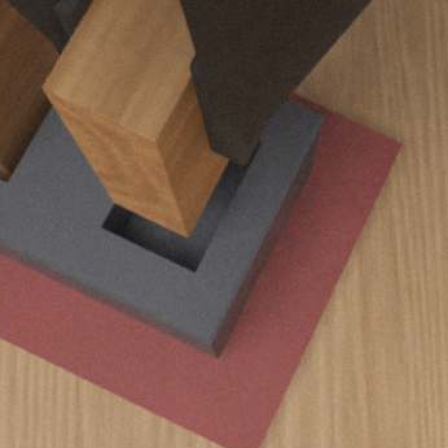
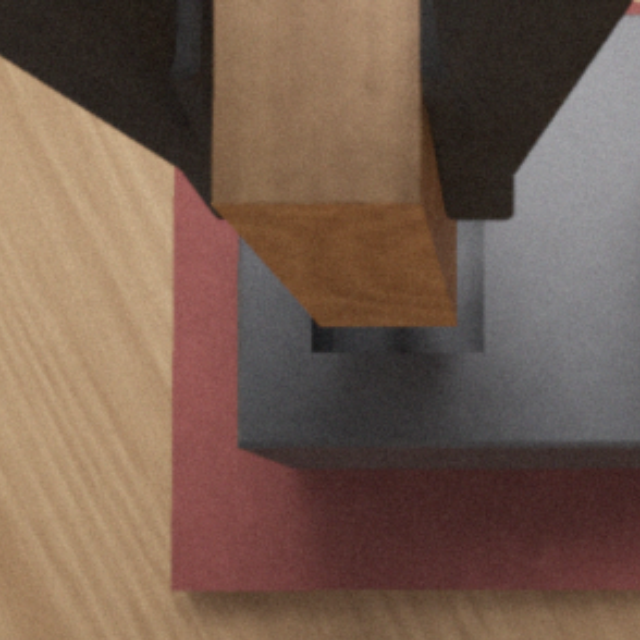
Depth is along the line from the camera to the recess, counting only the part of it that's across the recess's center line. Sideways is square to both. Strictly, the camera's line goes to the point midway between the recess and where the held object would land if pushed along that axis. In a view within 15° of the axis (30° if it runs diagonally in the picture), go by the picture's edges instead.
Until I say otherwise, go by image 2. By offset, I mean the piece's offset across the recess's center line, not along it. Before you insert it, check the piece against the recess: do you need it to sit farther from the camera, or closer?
Farther
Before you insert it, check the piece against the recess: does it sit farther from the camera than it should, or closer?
Closer
